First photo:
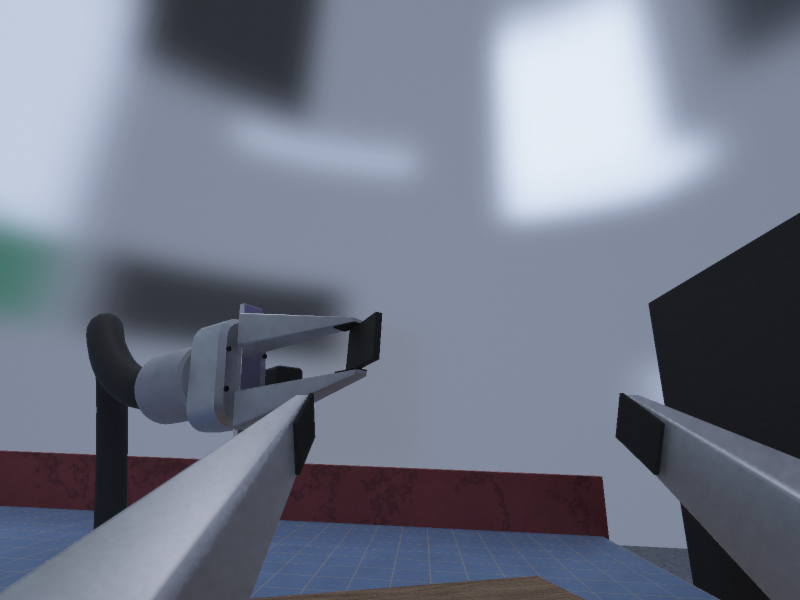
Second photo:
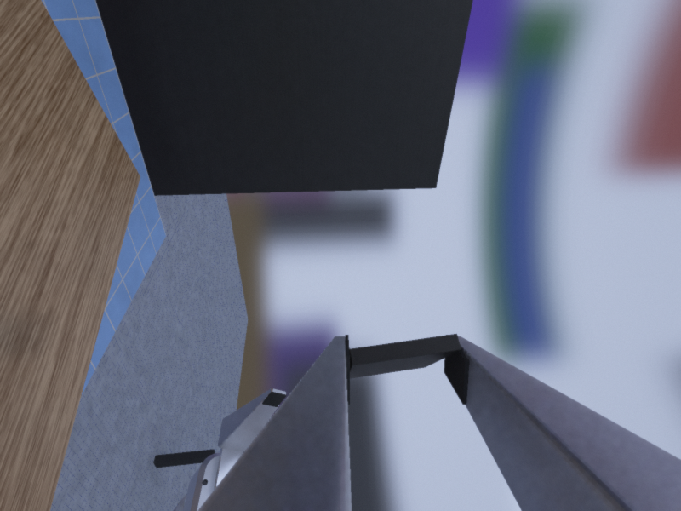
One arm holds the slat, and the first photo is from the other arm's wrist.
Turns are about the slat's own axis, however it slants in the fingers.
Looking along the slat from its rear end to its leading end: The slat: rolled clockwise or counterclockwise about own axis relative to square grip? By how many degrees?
counterclockwise, 8 deg
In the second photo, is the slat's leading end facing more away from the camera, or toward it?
away
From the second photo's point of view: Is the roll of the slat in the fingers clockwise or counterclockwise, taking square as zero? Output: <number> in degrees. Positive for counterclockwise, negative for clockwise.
8
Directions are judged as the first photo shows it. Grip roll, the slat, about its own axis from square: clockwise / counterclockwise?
clockwise
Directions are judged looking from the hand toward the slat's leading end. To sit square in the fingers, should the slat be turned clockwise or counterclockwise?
clockwise
